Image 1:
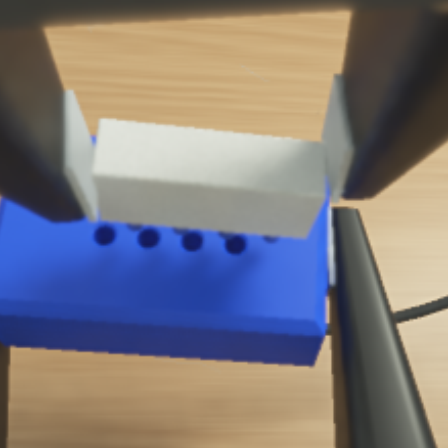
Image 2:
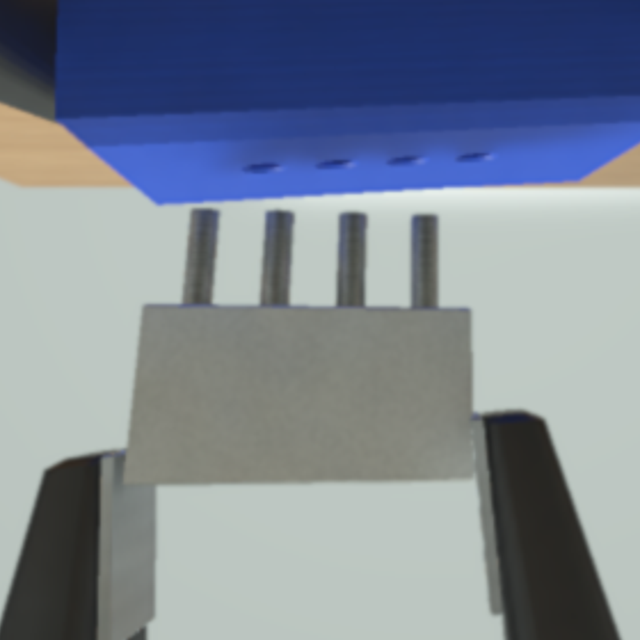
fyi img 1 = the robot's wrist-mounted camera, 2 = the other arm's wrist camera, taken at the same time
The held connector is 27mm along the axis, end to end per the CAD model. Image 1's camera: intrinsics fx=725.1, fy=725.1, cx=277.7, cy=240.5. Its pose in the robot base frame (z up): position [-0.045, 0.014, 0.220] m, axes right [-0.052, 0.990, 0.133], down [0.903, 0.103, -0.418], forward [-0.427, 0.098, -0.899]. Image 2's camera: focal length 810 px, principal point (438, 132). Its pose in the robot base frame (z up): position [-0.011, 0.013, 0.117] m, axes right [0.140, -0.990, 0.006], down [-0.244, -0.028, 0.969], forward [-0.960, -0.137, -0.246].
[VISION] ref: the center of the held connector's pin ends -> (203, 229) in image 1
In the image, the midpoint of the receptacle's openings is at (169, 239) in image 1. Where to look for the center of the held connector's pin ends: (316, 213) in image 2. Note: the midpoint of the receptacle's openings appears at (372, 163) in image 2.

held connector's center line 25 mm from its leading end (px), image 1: (212, 163)
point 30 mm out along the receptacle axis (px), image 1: (153, 151)
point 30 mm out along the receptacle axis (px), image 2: (390, 443)
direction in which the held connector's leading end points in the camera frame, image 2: [0.00, -0.95, 0.30]
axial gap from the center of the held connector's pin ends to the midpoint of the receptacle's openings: 5.4 mm
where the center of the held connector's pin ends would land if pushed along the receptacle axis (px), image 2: (314, 165)
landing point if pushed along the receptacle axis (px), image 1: (204, 242)

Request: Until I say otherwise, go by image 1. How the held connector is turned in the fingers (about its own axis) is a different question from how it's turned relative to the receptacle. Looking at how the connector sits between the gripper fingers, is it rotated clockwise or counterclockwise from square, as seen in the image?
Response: Clockwise

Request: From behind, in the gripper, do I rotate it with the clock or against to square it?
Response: against

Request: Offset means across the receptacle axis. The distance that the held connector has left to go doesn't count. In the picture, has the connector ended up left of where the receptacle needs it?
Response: No

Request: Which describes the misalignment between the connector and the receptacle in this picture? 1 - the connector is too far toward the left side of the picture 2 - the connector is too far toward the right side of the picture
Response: 2

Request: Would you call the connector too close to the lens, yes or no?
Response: Yes

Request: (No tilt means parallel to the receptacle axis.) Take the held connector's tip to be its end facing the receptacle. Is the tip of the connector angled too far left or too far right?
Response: Too far left

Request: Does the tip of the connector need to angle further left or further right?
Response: Further right

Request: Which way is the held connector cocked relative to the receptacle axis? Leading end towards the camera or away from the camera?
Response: away

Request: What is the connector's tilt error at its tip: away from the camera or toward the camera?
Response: The tip is off by 4° away from the camera.
